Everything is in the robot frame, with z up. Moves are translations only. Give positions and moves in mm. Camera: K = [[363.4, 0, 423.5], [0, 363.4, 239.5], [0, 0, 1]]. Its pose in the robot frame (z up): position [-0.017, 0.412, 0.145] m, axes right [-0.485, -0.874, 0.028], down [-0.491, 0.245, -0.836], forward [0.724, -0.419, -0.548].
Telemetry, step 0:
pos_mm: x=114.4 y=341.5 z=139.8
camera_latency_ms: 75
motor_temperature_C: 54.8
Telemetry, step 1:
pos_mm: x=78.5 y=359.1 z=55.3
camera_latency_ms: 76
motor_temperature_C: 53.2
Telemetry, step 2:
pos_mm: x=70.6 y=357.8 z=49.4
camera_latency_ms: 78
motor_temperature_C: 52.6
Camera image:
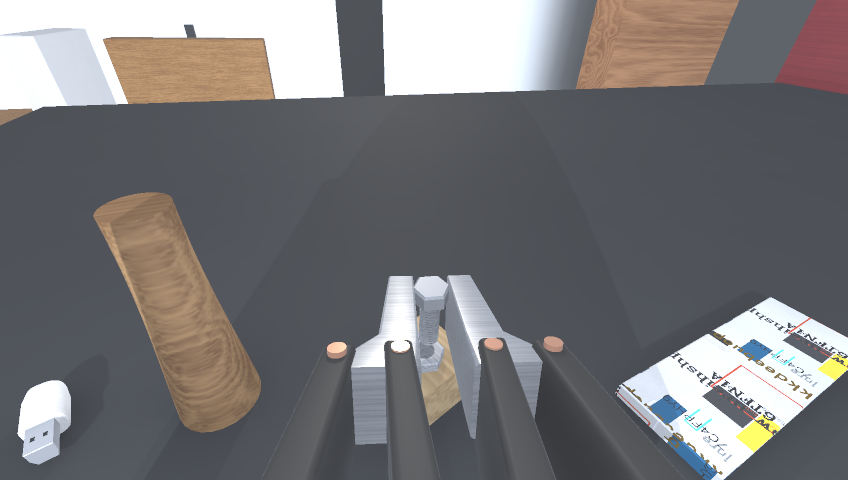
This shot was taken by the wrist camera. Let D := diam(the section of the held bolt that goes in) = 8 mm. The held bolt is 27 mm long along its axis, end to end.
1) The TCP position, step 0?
x=114.4 y=341.5 z=139.8

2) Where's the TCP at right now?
x=70.6 y=357.8 z=49.4
